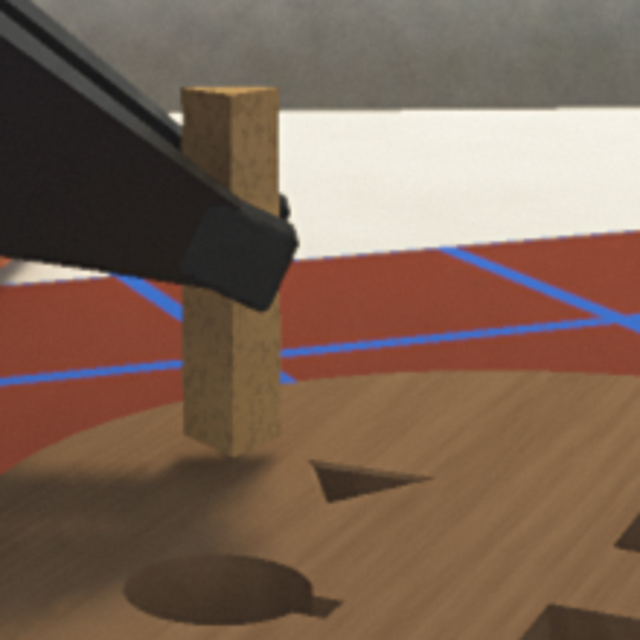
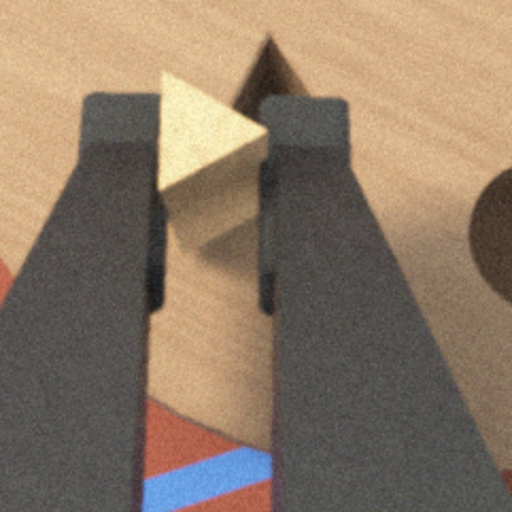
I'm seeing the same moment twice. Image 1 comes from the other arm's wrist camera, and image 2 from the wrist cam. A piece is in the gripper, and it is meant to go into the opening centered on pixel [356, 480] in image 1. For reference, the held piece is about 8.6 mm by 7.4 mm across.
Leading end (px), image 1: (232, 442)
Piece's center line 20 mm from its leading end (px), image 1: (231, 212)
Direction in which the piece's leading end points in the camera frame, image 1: [0.01, 1.00, 0.02]
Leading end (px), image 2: (211, 207)
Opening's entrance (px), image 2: (274, 98)
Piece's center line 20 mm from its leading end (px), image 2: (202, 160)
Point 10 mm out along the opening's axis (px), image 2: (278, 72)
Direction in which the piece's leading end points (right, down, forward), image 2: [0.04, 0.26, 0.97]
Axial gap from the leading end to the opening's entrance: 1.6 mm
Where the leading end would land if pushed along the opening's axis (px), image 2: (211, 210)
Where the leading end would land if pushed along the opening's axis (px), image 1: (232, 460)

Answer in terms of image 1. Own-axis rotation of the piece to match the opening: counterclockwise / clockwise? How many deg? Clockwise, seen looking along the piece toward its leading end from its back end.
26 degrees clockwise

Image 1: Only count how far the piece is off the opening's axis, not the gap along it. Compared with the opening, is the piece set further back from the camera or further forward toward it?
Further back

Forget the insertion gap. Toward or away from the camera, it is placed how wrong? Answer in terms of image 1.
Too far away from the camera

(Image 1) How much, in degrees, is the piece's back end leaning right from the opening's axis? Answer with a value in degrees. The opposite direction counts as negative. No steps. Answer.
1
